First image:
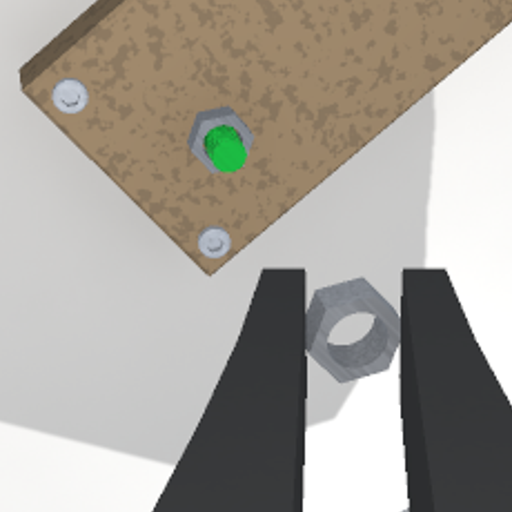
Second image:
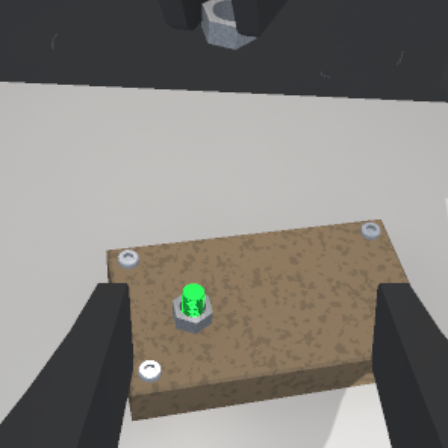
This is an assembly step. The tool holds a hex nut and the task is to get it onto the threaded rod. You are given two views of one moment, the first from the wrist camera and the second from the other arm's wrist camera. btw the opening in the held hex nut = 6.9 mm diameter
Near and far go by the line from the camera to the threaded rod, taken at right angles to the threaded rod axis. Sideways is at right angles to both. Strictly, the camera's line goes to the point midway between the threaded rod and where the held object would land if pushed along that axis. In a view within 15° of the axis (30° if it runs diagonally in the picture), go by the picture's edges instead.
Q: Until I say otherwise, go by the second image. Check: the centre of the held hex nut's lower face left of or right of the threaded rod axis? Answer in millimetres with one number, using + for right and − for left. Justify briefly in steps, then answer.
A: Leading end at (228, 33), threaded rod at (193, 291)
Gap along the axis ≈ 72.4 mm
Pushed straight on, it lands at (207, 271)
Its miss has a component of 12.4 px right
Scale that way ≈ 3.88 px/mm
Offset = 12.4 / 3.88 = 3.2 mm
Answer: +3.2
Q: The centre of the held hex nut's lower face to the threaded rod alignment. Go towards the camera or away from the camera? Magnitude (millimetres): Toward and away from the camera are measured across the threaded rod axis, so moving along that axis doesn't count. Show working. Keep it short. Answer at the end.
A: The second image: leading end at (228, 33), threaded rod at (193, 291)
The first image: leading end at (345, 318), threaded rod at (229, 156)
Let g be the gap along the axis, d the offset away from the second image's camera, and s the offset to the right in the second image
s ≈ 3.2 mm
In the second image it looks 50.4 mm out along the axis: 0.62 g + 0.78 d - 0.01 s = 50.4
In the first image it looks 21.9 mm out along the axis: 0.39 g - 0.92 d + 0.01 s = 21.9
Solving: g = 72.6 mm, d = 7.0 mm
Answer: towards, 7.0 mm
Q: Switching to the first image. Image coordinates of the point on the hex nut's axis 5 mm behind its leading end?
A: (357, 340)
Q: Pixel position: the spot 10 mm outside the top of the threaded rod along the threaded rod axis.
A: (240, 179)
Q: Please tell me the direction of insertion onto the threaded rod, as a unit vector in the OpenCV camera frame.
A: [-0.25, -0.43, 0.86]
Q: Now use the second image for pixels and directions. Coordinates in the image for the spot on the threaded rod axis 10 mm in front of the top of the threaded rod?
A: (195, 266)
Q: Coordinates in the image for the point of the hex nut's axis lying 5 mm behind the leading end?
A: (230, 10)
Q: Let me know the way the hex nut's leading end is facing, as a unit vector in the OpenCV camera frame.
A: [-0.08, 0.62, 0.78]
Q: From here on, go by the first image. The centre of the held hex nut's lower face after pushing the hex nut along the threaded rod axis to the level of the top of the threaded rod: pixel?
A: (228, 112)
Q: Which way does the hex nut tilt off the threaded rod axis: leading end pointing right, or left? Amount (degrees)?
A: 0 degrees
